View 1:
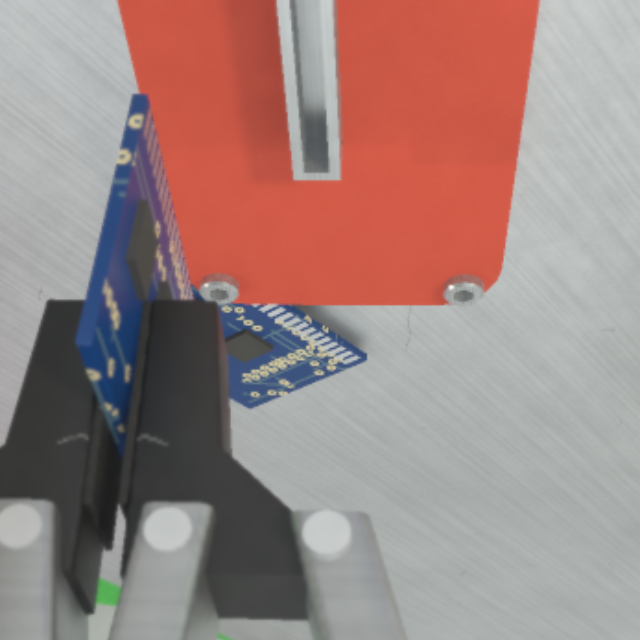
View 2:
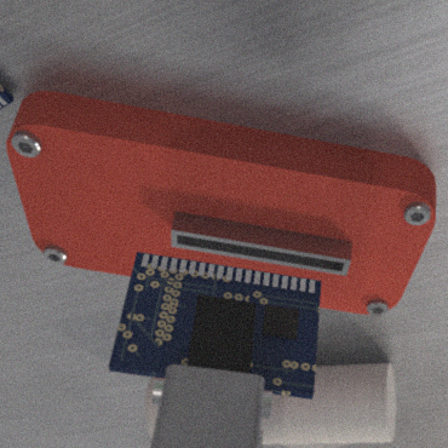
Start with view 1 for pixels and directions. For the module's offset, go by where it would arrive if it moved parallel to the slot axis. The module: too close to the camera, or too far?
Too far

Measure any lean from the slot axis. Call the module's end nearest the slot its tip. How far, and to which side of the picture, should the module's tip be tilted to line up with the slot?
4° to the left

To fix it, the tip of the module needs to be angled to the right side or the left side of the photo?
It needs to be angled to the left side.

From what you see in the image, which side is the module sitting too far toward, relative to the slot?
The left

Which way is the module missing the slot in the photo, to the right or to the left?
It's missing it to the left.

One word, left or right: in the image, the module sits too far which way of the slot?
left
